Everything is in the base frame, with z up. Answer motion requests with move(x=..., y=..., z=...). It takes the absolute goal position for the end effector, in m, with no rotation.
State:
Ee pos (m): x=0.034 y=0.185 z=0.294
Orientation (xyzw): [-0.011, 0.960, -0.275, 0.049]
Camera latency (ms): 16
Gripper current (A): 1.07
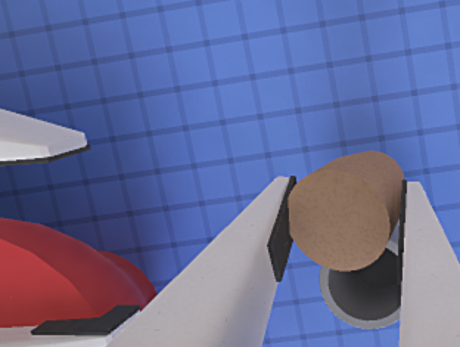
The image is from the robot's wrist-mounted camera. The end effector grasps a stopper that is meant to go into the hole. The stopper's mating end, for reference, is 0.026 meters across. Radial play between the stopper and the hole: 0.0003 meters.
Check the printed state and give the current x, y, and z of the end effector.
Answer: x=0.034 y=0.185 z=0.294
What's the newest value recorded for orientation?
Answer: [-0.011, 0.960, -0.275, 0.049]
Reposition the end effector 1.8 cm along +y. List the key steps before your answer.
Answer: Now at x=0.034 y=0.185 z=0.294
Move by x=0.000 y=0.018 z=0.000
x: 0.034 + 0.000 = 0.034
y: 0.185 + 0.018 = 0.203
z: 0.294 + 0.000 = 0.294
So: move(x=0.034, y=0.203, z=0.294)
